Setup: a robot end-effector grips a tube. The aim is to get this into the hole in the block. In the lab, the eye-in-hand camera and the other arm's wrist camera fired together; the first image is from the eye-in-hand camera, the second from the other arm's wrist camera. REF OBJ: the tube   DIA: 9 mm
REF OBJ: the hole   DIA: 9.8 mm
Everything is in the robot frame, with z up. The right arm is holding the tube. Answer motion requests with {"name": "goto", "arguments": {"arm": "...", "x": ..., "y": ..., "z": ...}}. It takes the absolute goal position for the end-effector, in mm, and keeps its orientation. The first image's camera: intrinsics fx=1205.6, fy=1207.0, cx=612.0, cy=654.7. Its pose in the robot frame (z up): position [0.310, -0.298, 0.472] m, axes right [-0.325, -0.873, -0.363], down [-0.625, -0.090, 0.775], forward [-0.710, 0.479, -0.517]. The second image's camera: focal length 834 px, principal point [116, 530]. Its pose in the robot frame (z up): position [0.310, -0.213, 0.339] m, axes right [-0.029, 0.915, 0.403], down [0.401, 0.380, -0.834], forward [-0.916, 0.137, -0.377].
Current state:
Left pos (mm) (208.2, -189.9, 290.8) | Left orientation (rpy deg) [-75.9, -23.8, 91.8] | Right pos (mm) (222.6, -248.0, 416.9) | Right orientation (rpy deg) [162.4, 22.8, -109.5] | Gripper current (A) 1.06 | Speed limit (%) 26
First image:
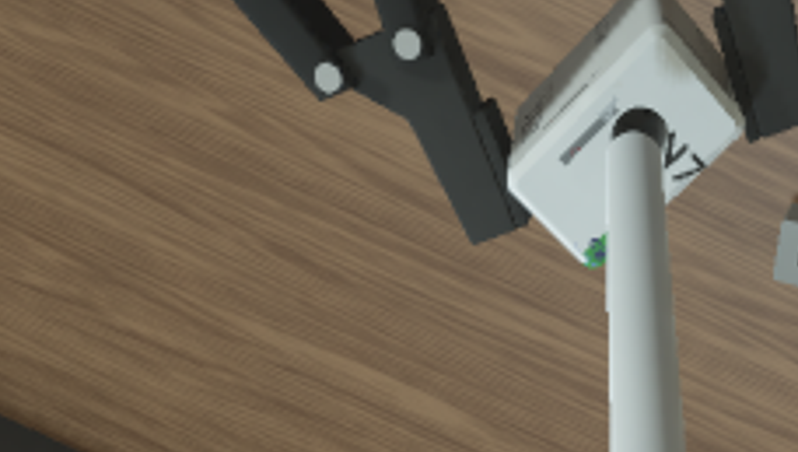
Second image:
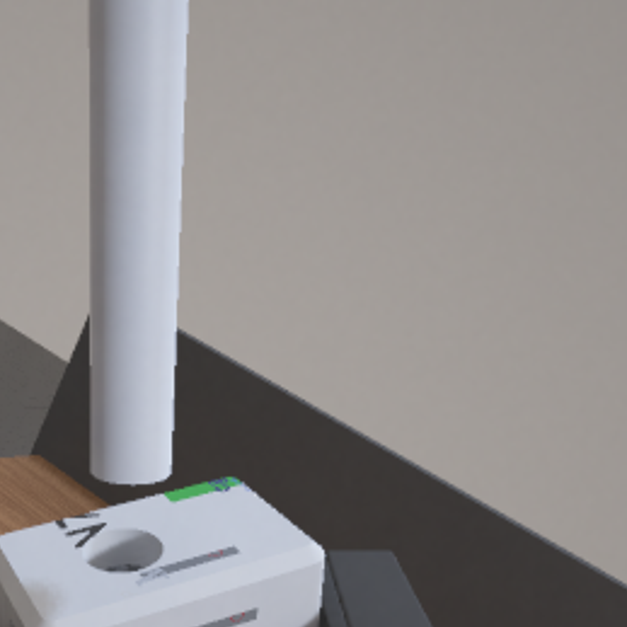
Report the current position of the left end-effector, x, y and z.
(208.2, -189.9, 290.8)
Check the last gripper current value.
1.06 A
